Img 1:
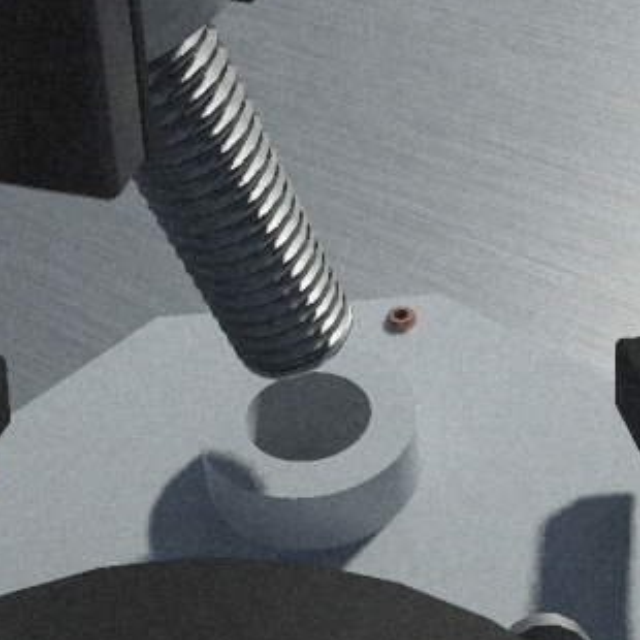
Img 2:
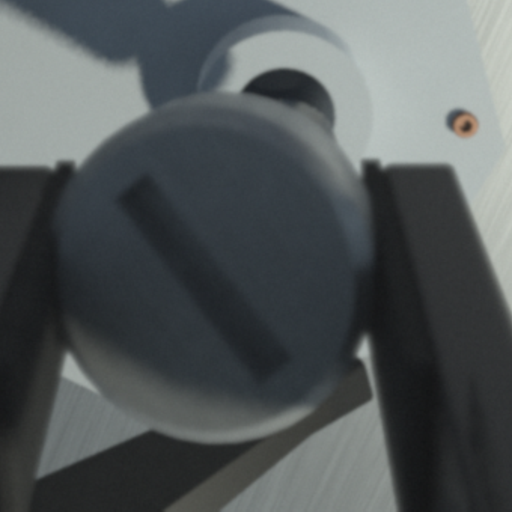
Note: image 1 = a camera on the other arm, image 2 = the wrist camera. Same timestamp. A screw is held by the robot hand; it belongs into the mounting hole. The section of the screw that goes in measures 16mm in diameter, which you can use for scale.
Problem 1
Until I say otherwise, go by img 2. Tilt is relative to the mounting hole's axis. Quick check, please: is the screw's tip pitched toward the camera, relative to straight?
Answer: No
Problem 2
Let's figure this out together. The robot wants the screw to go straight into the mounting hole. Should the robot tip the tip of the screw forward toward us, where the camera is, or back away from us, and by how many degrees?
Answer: Forward toward us, 13 degrees.
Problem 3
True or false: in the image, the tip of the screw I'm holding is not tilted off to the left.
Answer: True
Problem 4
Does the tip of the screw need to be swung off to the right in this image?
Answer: No.
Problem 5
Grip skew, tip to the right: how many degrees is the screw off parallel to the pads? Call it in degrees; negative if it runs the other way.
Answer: 9
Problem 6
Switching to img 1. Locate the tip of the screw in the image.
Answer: [296, 334]
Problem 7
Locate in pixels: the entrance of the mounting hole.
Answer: [308, 415]
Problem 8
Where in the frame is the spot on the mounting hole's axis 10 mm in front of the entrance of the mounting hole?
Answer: [300, 359]
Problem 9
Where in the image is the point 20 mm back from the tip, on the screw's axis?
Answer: [237, 224]
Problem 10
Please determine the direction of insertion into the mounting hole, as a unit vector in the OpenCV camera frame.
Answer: [0.06, 0.81, 0.58]
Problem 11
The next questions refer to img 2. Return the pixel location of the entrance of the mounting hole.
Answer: [283, 117]
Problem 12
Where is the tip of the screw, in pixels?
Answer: [287, 150]
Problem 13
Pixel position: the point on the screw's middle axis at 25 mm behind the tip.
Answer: [264, 185]
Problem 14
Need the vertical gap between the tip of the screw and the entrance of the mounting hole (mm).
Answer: 14.3
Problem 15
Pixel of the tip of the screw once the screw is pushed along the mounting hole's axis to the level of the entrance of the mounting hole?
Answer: [283, 117]
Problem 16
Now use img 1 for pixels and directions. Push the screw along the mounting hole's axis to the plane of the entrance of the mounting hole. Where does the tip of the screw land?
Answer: [307, 415]
